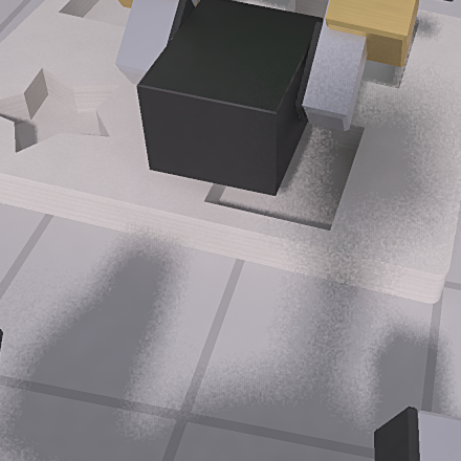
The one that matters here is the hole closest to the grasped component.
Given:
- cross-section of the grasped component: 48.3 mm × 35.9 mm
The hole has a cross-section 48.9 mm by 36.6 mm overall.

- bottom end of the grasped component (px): (239, 131)
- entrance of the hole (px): (290, 161)
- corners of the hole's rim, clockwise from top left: (255, 103), (364, 127), (330, 230), (203, 201)
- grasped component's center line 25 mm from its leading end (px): (237, 58)
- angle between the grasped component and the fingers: 53.5°
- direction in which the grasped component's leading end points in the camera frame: [-0.09, 0.68, 0.73]
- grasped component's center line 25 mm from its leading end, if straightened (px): (239, 58)
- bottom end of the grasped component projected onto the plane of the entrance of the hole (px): (240, 150)
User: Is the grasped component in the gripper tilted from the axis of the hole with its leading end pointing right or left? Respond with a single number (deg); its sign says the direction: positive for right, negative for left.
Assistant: +1.4
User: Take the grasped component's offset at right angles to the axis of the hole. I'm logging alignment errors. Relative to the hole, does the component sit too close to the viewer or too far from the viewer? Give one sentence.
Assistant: It sits too far from the viewer.
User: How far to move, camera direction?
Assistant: 4.2 mm toward the camera.
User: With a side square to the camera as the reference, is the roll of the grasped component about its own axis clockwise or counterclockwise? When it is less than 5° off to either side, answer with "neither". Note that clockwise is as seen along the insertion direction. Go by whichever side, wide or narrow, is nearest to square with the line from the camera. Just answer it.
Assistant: clockwise
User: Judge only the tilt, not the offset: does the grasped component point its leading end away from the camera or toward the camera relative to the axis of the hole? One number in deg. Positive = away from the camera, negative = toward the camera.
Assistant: -0.4
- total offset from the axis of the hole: 15.7 mm
